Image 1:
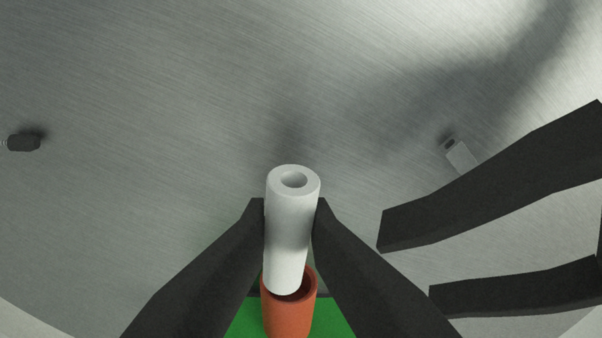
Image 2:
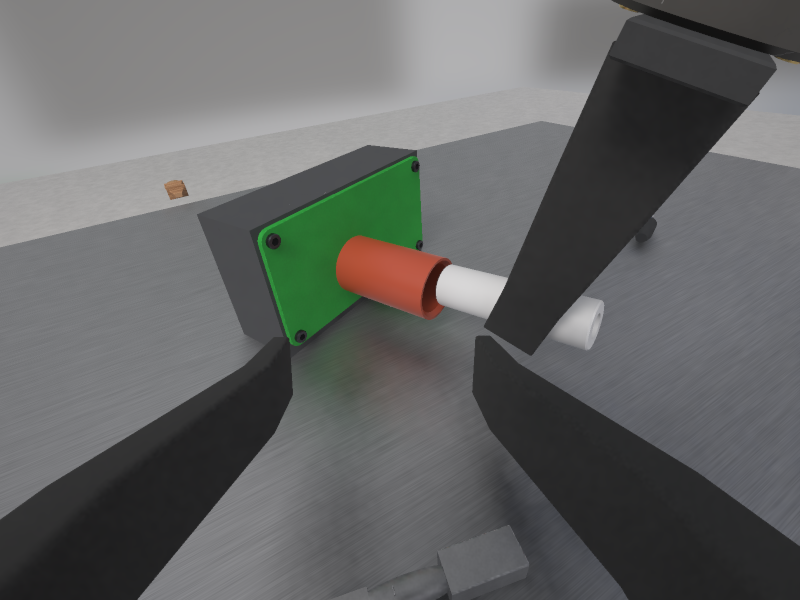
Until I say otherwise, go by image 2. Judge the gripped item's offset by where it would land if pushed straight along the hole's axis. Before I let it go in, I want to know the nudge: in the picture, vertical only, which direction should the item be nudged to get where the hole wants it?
Down
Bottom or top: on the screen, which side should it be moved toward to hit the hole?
bottom
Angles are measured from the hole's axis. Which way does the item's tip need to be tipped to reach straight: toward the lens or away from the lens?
Toward the lens, by 5°.
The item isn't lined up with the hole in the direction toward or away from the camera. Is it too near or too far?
Too far
